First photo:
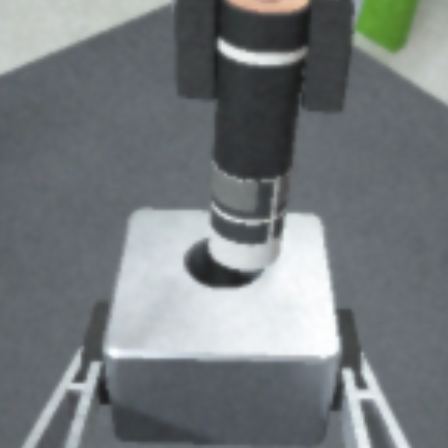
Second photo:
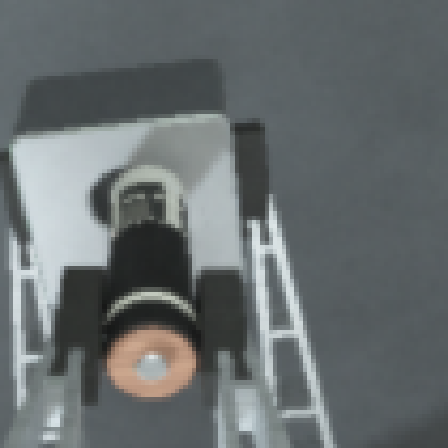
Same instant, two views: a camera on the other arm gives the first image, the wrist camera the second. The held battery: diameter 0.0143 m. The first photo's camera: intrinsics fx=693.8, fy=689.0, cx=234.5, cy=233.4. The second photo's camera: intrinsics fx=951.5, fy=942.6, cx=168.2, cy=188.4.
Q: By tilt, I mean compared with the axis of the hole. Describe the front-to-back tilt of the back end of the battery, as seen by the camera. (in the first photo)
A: Leaning away from the camera
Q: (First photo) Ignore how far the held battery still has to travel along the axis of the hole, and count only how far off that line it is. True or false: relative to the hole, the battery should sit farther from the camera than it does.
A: False
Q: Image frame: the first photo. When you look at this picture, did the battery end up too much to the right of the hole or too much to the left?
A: right
